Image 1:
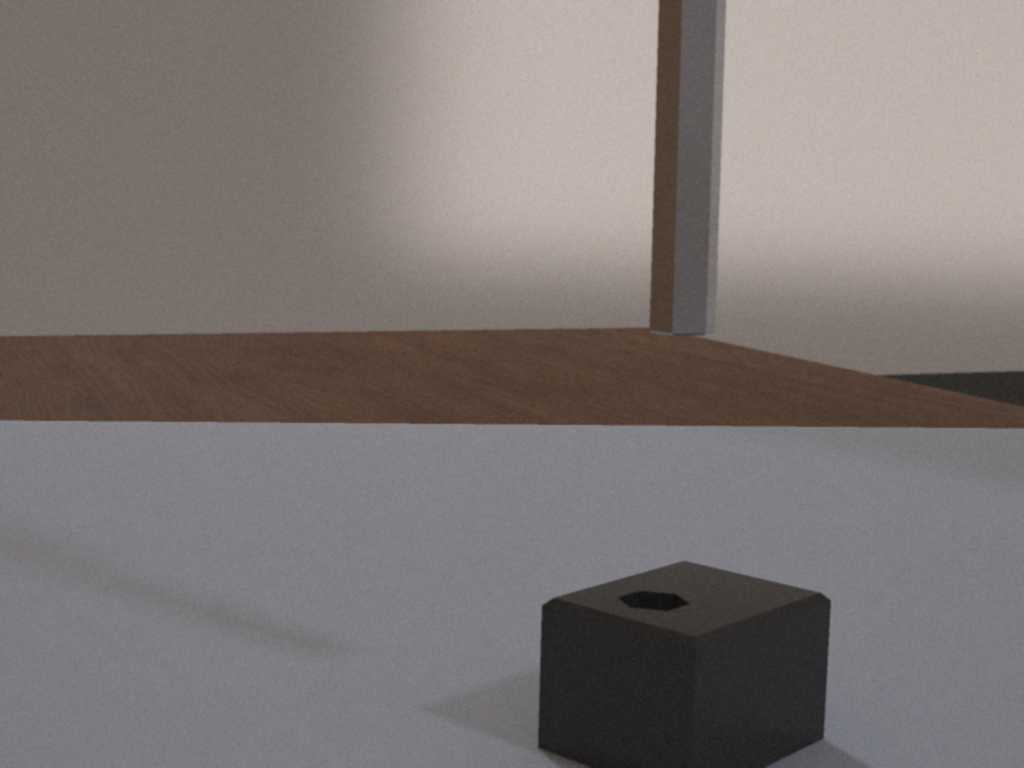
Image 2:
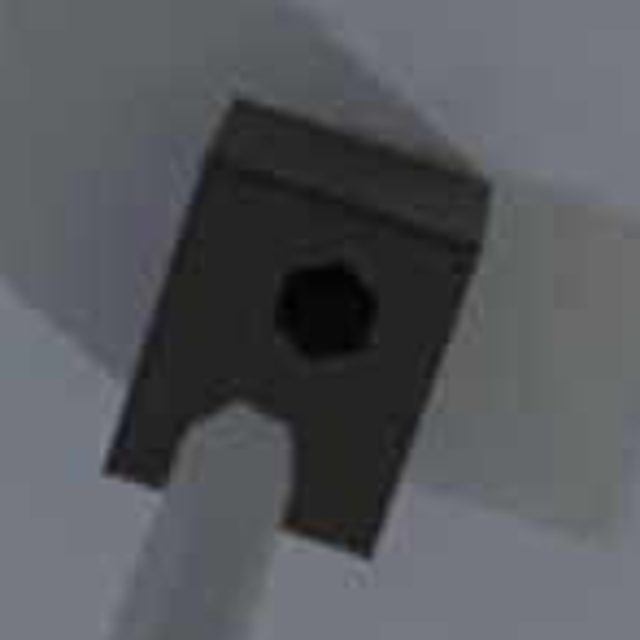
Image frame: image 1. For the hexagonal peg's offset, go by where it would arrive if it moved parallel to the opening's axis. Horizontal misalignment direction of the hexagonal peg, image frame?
right
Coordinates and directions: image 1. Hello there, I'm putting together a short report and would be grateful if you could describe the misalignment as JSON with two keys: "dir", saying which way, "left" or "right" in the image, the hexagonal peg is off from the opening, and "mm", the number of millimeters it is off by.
{"dir": "right", "mm": 2.4}
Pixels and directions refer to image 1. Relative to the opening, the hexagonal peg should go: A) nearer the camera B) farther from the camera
B
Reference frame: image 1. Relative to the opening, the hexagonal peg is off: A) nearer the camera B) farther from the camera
A
